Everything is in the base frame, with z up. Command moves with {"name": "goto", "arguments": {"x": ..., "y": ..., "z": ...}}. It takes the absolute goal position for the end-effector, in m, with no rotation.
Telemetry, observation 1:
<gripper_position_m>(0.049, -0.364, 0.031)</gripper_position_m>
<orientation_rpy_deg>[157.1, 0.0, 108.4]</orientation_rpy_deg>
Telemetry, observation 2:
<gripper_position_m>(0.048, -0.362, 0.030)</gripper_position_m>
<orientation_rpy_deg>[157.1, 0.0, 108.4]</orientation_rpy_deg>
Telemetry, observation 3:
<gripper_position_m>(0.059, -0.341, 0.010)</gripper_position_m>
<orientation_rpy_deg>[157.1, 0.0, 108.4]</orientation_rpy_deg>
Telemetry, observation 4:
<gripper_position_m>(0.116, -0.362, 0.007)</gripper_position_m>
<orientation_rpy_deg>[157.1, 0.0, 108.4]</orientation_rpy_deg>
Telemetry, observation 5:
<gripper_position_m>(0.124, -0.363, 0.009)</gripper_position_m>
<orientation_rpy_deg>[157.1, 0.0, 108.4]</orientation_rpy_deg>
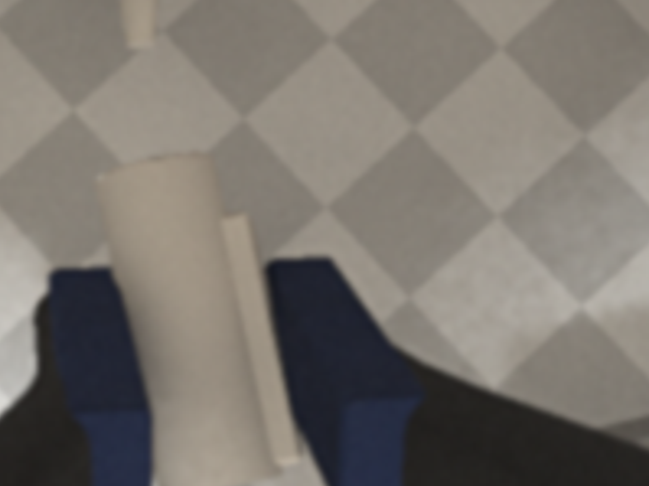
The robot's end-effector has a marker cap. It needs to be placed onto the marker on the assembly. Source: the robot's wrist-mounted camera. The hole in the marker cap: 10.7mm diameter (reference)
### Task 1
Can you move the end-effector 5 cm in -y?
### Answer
{"name": "goto", "arguments": {"x": 0.124, "y": -0.413, "z": 0.009}}
